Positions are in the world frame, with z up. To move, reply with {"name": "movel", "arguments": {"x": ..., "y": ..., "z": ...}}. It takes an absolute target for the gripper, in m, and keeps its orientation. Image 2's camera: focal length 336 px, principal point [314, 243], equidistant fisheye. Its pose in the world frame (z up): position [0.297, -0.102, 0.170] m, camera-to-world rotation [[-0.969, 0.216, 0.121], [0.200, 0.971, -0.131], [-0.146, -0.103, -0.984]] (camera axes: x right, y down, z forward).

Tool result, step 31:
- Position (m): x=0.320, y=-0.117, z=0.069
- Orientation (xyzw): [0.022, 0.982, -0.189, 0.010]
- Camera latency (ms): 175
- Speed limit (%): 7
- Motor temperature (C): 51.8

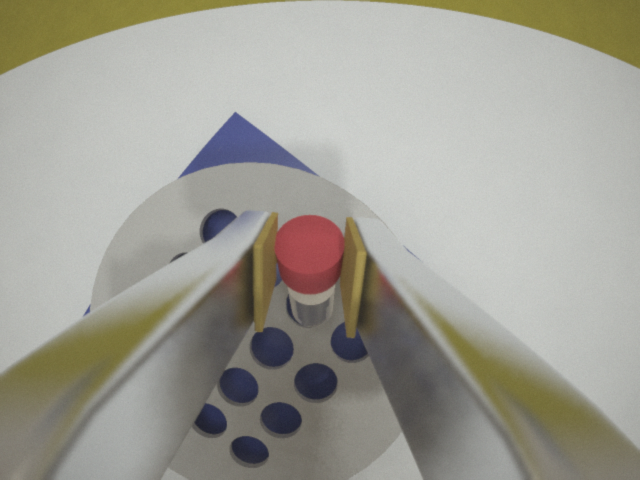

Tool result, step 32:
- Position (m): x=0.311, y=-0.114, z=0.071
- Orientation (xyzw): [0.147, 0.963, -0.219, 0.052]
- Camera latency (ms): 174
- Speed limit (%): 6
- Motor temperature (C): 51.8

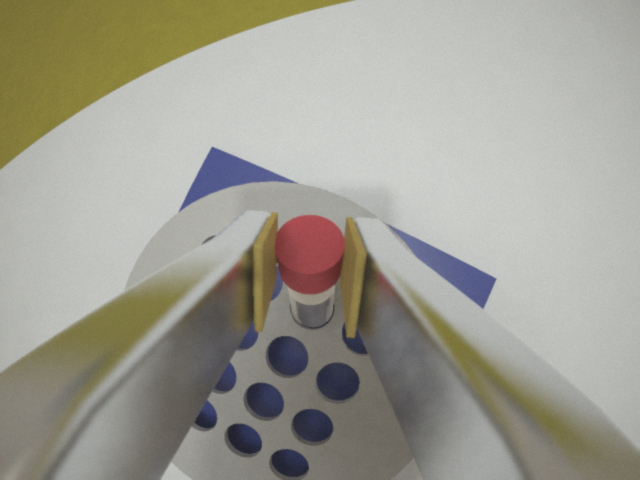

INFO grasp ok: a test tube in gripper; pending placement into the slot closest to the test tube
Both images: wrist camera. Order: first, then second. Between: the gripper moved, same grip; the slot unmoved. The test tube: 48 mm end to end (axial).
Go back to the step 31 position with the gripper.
{"name": "movel", "arguments": {"x": 0.320, "y": -0.117, "z": 0.069}}

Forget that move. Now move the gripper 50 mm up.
{"name": "movel", "arguments": {"x": 0.311, "y": -0.114, "z": 0.121}}
